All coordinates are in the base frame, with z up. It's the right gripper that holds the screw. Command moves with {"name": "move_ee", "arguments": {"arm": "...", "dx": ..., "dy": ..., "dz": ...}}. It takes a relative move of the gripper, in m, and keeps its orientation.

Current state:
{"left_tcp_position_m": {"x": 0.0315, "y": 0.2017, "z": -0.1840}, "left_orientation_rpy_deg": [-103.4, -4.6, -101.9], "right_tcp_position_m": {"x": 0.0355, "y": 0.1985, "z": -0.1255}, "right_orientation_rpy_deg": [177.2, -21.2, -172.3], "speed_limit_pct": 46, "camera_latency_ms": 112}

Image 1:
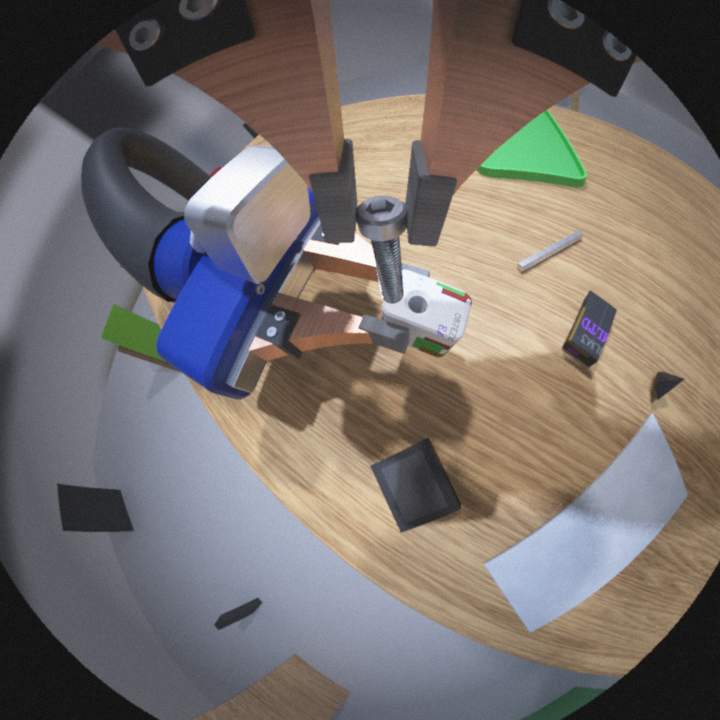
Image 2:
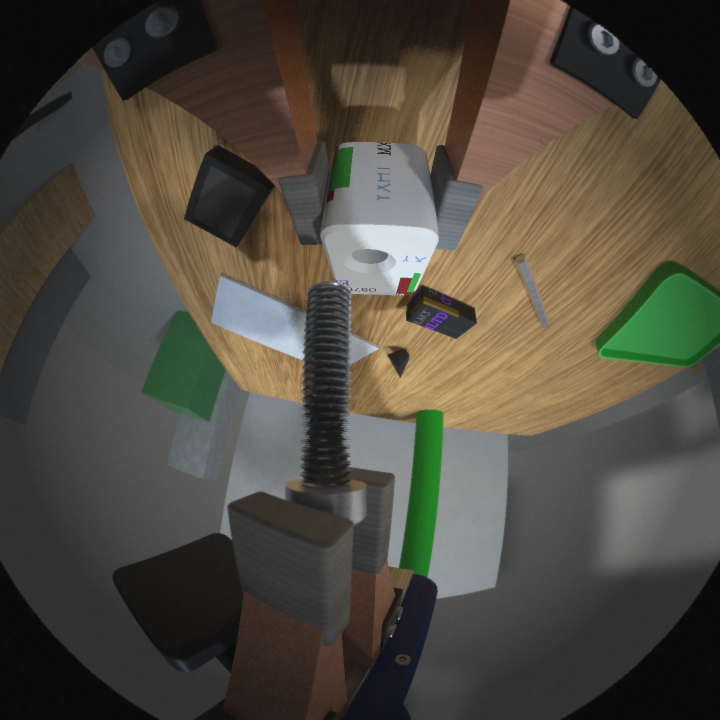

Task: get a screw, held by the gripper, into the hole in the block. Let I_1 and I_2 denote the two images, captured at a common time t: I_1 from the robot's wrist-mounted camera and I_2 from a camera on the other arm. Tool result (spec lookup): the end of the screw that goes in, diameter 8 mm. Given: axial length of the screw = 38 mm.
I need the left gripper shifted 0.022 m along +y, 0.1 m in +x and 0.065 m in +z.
{"name": "move_ee", "arguments": {"arm": "left", "dx": 0.1000, "dy": 0.0220, "dz": 0.0650}}
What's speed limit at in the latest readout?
46%
